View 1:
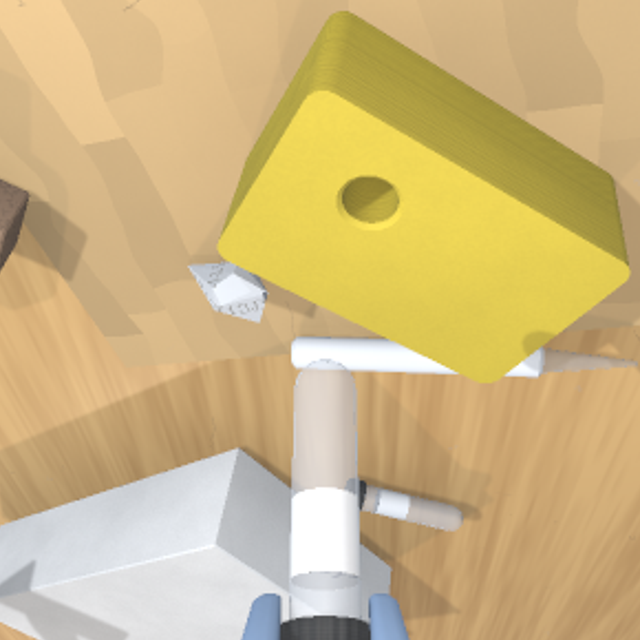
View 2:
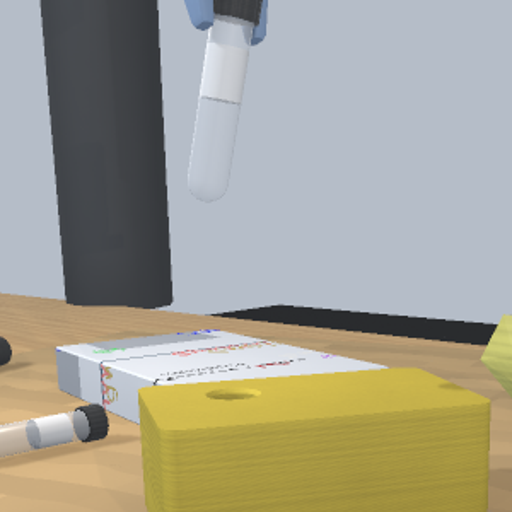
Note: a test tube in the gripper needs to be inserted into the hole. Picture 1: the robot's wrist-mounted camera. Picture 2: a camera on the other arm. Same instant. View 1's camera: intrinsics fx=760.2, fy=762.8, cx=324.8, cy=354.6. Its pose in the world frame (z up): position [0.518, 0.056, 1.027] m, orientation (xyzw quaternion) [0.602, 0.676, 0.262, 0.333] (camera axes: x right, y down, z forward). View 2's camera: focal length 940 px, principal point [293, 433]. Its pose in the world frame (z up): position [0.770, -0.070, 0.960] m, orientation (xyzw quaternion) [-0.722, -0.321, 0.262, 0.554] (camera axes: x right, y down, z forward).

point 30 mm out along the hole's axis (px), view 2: [227, 256]
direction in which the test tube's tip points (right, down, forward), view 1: [0.00, -0.85, 0.52]
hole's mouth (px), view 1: [369, 204]
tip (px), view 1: [325, 364]
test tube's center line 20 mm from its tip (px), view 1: [325, 496]
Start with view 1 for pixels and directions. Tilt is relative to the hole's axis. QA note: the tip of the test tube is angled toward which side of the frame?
Left
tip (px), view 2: [204, 201]
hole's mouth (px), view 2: [233, 393]
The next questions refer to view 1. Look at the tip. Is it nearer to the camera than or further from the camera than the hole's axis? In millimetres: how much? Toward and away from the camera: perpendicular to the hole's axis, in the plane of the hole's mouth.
3.5 mm nearer
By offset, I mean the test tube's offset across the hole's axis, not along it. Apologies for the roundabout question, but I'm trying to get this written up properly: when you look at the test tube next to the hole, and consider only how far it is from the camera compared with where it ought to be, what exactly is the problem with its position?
It's too close to the camera
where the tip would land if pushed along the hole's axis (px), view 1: [356, 186]
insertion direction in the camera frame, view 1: [0.13, -0.76, 0.64]
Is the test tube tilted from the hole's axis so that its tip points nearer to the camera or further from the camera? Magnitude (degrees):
8° nearer
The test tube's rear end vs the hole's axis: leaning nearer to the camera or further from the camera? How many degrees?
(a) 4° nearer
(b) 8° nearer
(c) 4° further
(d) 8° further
d
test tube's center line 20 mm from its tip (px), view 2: [219, 103]
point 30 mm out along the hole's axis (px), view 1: [351, 324]
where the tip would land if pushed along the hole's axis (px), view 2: [213, 393]
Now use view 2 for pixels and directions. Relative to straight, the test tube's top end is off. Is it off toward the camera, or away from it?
toward
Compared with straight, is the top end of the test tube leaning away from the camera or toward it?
Toward
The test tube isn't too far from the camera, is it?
Yes, it is.
